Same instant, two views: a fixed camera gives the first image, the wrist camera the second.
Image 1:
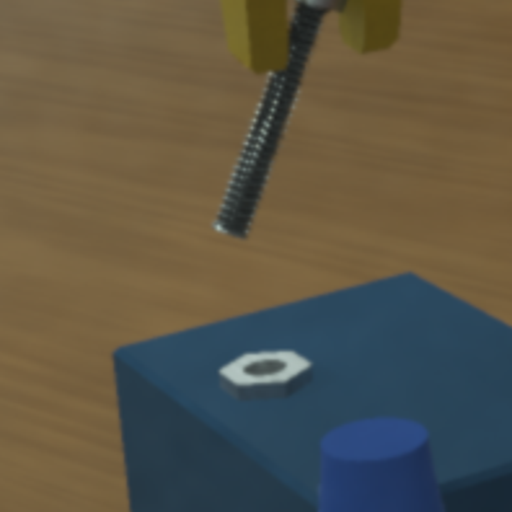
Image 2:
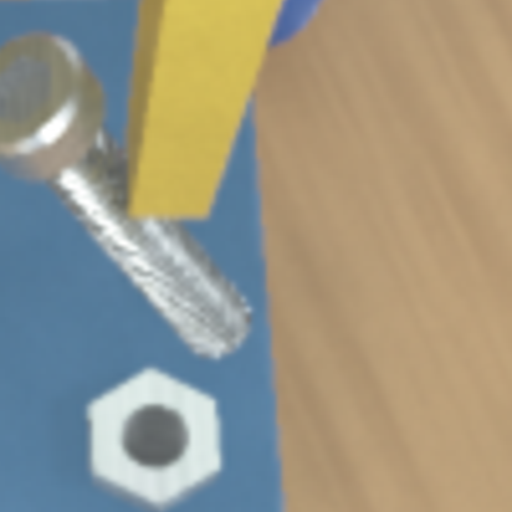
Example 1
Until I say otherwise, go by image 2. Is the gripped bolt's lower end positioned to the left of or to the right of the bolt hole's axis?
Right
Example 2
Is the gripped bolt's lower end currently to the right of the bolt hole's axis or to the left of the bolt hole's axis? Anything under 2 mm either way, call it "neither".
Right
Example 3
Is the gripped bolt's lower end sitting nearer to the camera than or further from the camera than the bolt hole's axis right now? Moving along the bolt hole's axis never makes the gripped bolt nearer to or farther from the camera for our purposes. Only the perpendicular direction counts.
Further
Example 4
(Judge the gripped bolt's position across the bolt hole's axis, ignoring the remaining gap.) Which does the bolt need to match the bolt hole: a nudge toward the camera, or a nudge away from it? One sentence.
It needs a nudge toward the camera.
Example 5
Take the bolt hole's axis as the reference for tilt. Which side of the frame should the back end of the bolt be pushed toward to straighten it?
Right
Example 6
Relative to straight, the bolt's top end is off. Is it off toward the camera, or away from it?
toward
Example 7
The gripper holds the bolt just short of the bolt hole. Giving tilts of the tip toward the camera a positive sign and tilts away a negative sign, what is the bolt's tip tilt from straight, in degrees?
-8°
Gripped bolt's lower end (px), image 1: (229, 233)
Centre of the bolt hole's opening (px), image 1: (265, 367)
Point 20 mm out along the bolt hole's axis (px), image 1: (252, 241)
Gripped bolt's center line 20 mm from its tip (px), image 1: (276, 105)
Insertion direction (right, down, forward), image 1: [0.07, 0.98, 0.21]
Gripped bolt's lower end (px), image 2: (219, 326)
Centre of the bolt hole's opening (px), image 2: (154, 436)
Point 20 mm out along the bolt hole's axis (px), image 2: (176, 338)
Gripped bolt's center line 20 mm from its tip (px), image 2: (131, 221)
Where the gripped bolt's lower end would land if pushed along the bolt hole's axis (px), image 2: (190, 435)
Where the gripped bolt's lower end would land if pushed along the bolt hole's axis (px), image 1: (243, 373)
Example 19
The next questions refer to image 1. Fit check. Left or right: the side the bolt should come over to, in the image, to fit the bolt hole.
Right
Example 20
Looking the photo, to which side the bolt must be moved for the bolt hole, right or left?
Right
